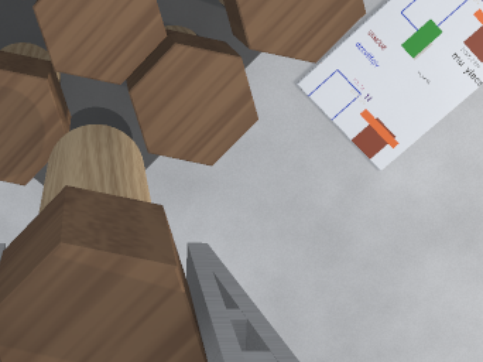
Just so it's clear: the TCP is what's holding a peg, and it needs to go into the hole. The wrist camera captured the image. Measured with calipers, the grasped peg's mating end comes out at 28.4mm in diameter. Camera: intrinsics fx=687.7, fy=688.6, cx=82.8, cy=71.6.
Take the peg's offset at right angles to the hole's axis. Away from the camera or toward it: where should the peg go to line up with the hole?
Away from it
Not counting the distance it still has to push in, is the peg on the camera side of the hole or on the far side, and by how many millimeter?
On the camera side, 16.1 mm.
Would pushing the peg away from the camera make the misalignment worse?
No
